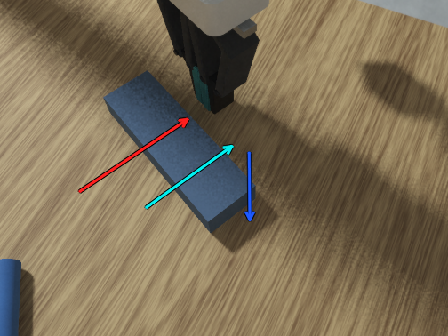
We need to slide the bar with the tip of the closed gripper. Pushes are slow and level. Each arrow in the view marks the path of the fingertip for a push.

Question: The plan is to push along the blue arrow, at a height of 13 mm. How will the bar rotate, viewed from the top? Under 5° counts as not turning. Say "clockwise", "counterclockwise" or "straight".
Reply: clockwise
